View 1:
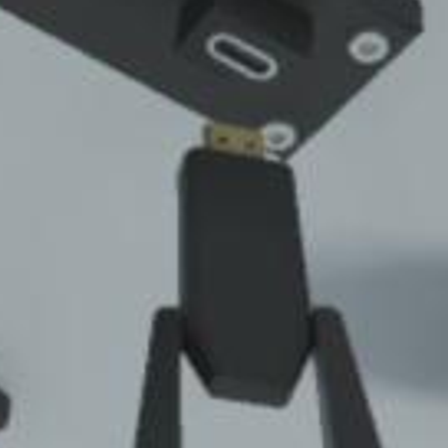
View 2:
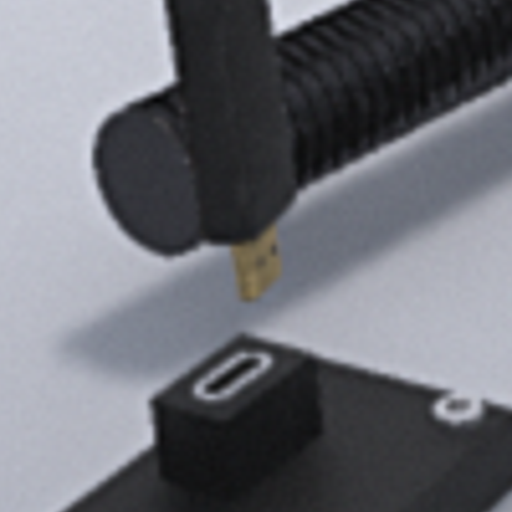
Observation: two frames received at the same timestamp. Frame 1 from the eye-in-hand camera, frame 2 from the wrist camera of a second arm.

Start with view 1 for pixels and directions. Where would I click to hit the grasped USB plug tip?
[232, 132]

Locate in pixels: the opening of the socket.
[242, 56]

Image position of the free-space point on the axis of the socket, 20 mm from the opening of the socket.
[231, 164]

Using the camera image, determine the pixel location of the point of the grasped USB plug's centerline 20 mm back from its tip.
[240, 247]

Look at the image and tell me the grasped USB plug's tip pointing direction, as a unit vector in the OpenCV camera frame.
[0.00, -0.56, 0.83]

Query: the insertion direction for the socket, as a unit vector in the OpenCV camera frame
[0.11, -0.60, 0.79]

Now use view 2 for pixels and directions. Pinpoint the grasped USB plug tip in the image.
[261, 286]

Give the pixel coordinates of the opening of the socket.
[232, 375]

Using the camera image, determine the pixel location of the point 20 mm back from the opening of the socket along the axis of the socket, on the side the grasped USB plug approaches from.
[210, 199]

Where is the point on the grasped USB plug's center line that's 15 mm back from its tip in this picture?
[239, 145]

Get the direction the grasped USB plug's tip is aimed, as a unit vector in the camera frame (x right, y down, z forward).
[0.10, 0.91, 0.39]

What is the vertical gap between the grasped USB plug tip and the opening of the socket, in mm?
10

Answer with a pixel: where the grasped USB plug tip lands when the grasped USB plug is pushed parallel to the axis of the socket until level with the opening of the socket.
[271, 375]

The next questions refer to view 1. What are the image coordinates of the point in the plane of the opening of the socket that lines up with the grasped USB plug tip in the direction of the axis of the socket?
[237, 79]

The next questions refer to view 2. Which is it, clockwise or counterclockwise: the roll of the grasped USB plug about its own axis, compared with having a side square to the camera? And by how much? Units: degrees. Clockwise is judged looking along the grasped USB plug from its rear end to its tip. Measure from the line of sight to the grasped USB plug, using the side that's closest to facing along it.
Hard to tell from this view: somewhere between 45° clockwise and 15° clockwise. A closer look or another angle would help.

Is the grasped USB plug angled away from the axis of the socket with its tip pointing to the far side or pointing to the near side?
near side

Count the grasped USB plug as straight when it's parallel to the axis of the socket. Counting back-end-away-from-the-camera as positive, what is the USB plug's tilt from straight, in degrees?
7 degrees

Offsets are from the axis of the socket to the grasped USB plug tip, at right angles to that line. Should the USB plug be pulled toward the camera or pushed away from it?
pushed

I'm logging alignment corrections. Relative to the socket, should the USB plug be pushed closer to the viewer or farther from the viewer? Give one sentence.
It should be pushed farther from the viewer.

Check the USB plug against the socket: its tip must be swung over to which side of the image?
Left

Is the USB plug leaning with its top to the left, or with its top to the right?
Top to the left

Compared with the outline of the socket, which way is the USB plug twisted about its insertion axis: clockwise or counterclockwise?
It's twisted counterclockwise.

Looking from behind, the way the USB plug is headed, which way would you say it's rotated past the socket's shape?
Counterclockwise.

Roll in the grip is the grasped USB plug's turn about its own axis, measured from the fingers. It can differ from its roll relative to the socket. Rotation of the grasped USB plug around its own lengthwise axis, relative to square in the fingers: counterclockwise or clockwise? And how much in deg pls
14° clockwise
